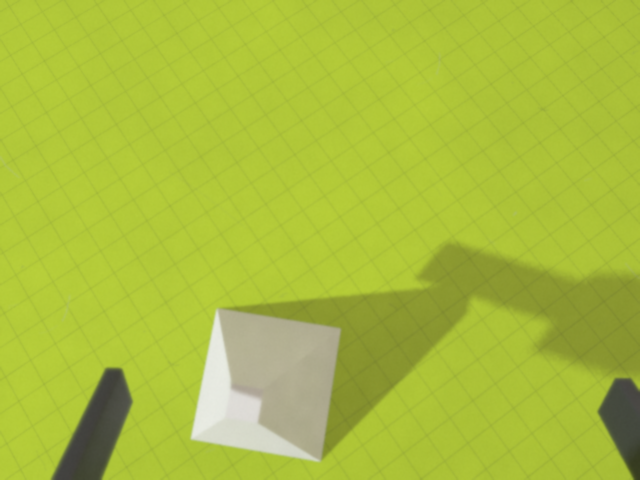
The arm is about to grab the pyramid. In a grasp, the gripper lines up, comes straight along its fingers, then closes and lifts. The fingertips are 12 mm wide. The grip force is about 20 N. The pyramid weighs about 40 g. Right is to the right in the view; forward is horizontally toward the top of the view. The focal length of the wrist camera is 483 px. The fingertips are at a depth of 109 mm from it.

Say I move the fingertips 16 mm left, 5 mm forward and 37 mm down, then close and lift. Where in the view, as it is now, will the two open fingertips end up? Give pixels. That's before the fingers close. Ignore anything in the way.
(126, 356) and (479, 363)

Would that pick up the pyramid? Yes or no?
Yes
